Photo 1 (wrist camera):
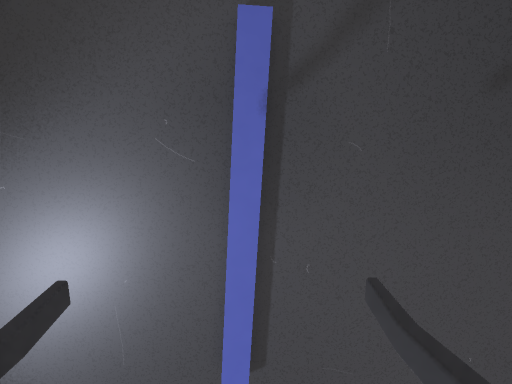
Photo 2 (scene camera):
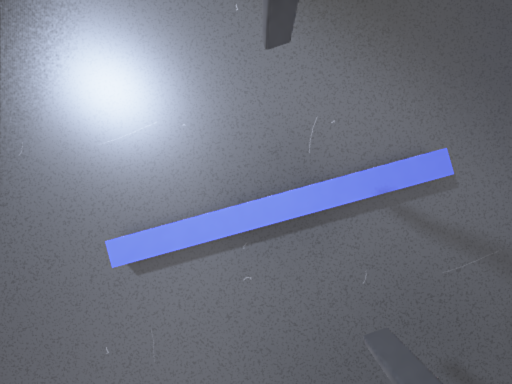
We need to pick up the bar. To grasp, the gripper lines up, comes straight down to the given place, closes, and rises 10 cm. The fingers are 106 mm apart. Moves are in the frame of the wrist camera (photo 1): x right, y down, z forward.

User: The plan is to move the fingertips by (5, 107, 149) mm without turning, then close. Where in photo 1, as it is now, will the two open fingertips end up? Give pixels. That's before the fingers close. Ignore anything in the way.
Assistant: (174, 381) and (314, 378)

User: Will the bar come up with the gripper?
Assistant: Yes.

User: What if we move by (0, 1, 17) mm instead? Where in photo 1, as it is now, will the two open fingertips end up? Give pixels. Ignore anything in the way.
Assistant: (90, 284) and (353, 282)

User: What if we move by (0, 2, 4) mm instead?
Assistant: (74, 295) and (362, 291)

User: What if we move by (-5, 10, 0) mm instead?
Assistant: (53, 321) and (350, 318)

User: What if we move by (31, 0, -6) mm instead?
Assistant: (152, 297) and (460, 294)

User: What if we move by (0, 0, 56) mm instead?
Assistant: (124, 263) and (333, 261)

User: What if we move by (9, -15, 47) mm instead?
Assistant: (136, 235) and (355, 234)

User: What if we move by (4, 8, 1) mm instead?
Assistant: (82, 313) and (375, 309)
